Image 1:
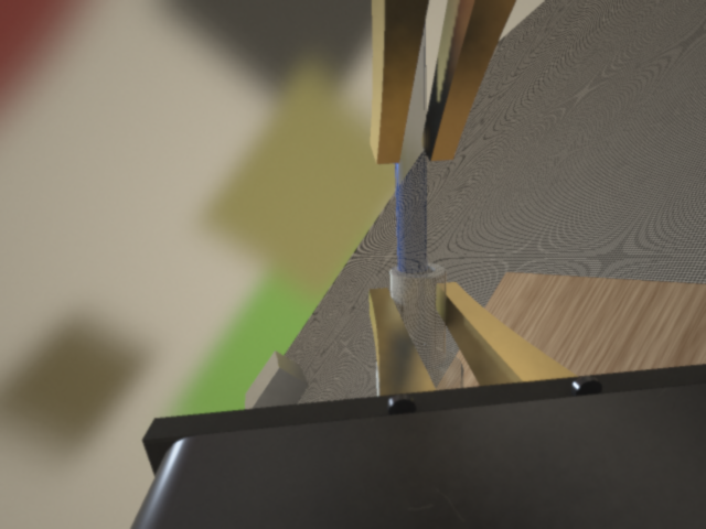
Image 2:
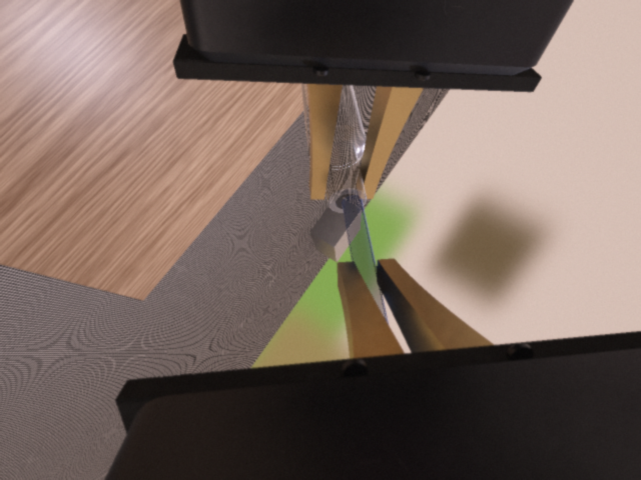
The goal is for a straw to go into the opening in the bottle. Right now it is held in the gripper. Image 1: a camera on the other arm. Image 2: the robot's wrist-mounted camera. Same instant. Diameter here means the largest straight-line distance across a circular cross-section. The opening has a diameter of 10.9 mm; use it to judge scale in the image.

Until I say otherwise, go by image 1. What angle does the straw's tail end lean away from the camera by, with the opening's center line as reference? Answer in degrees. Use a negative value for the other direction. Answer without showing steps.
0

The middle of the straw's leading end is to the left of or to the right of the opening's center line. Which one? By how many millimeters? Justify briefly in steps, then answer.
Tip at [412, 268], opening at [417, 269]
Gap along the axis ≈ 0.5 mm
Pushed straight in, it lands at [412, 270]
Its miss has a component of 5.3 px to the left
Scale that way ≈ 3.15 px/mm
Offset = 5.3 / 3.15 = 1.7 mm
Final answer: 1.7 mm left
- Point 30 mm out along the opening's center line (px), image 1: [416, 173]
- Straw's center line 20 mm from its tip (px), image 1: [411, 206]
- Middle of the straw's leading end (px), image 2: [351, 201]
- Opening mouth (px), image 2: [347, 201]
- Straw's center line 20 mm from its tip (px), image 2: [358, 238]
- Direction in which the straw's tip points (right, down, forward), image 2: [-0.10, -0.84, 0.53]
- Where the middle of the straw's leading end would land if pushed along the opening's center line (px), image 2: [351, 200]

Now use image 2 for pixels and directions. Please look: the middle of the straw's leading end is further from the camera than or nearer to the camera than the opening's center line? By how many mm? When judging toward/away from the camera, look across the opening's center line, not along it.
0.1 mm nearer
